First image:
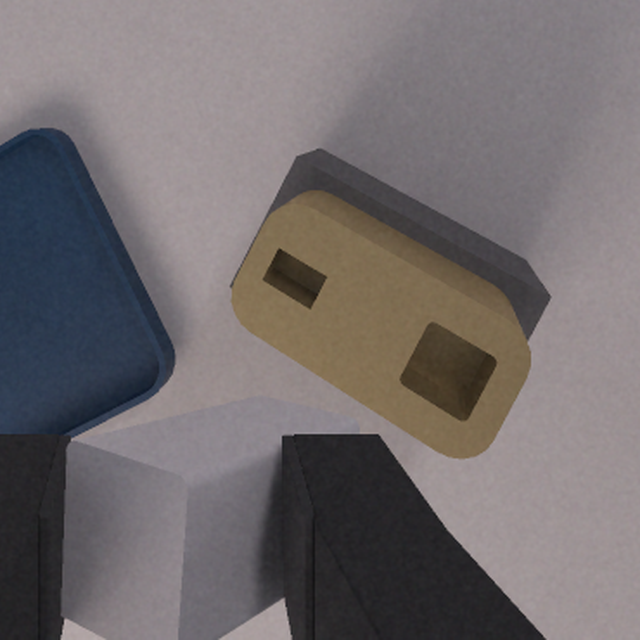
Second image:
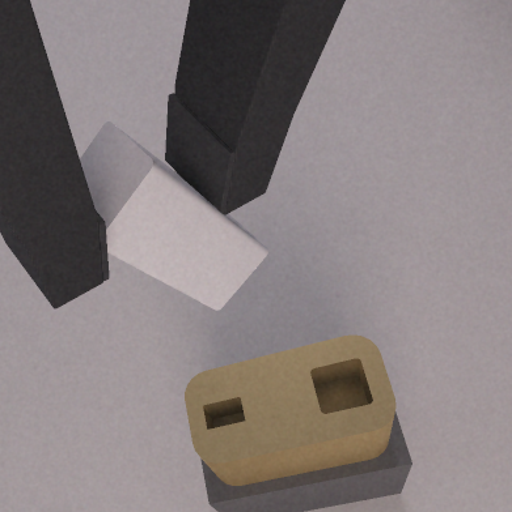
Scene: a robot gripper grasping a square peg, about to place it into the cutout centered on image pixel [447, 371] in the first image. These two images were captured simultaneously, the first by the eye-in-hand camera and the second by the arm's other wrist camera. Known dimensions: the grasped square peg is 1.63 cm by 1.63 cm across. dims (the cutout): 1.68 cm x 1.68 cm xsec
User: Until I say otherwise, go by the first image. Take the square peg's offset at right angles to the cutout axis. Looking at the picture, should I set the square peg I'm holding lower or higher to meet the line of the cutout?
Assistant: lower
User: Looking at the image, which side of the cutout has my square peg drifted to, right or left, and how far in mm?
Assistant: Left, 20 mm
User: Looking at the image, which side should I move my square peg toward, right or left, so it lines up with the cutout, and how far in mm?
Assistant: Right, 20 mm
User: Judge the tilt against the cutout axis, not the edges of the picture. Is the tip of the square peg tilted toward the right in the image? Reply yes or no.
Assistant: yes
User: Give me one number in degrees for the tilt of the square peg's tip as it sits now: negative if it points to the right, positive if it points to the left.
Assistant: -20°
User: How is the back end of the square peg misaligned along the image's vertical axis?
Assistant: Tilted up
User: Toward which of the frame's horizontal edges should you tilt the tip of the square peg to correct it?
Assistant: Toward the top edge
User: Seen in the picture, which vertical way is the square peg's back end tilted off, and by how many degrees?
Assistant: Up, 8°
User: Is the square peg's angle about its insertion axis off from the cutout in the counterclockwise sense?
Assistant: Yes.
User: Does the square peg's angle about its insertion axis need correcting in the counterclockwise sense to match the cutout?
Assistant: No.
